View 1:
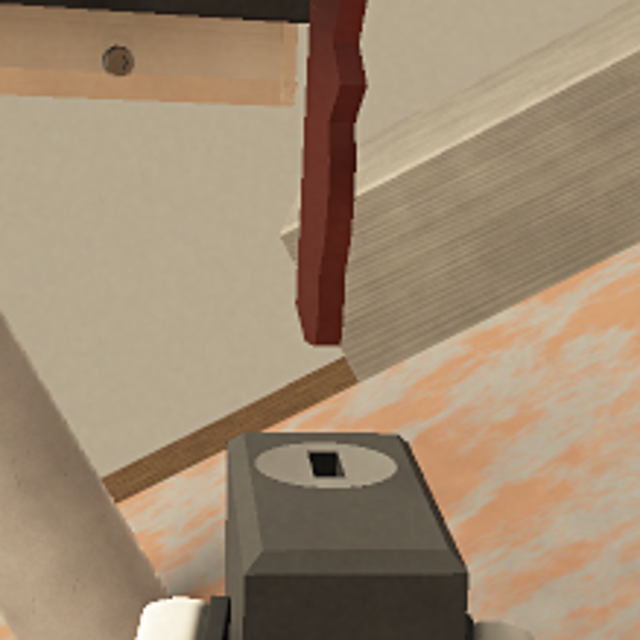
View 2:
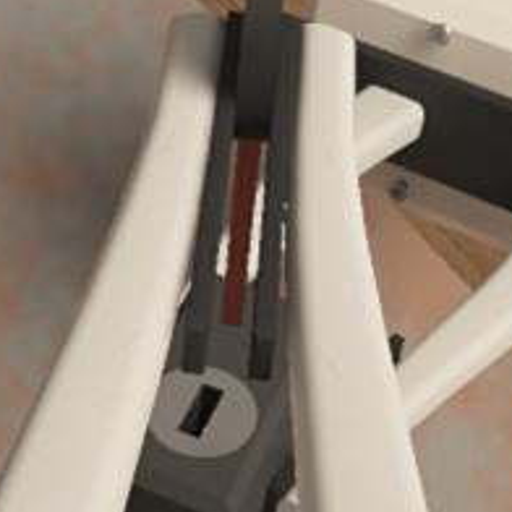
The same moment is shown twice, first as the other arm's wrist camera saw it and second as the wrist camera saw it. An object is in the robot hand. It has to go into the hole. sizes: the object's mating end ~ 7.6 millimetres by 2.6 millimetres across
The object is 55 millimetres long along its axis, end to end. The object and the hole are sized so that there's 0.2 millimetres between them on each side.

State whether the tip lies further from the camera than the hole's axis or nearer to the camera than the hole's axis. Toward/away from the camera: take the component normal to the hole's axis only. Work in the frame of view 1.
Nearer

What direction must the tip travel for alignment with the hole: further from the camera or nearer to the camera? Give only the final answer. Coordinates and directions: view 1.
Further
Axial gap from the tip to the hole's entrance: 12.7 mm
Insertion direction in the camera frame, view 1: [-0.05, 0.95, 0.30]
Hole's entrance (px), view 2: (201, 410)
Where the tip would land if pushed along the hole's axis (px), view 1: (317, 476)
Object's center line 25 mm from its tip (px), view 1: (337, 63)
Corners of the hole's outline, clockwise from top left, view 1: (307, 451), (337, 452), (346, 478), (314, 478)

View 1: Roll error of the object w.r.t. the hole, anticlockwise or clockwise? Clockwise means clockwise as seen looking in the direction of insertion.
Anticlockwise

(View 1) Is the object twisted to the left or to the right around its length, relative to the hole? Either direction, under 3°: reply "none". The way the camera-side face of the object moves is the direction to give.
Right
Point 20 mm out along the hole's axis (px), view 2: (219, 287)
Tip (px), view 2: (231, 318)
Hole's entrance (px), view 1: (326, 464)
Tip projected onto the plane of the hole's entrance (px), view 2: (220, 394)
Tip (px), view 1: (322, 344)

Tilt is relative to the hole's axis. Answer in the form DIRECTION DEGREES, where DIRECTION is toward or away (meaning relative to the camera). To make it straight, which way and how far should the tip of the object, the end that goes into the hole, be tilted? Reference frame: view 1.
away 3

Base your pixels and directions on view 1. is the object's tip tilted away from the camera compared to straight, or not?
no

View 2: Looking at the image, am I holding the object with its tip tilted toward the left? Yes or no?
No

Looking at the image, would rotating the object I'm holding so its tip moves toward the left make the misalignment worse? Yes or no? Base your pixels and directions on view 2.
No
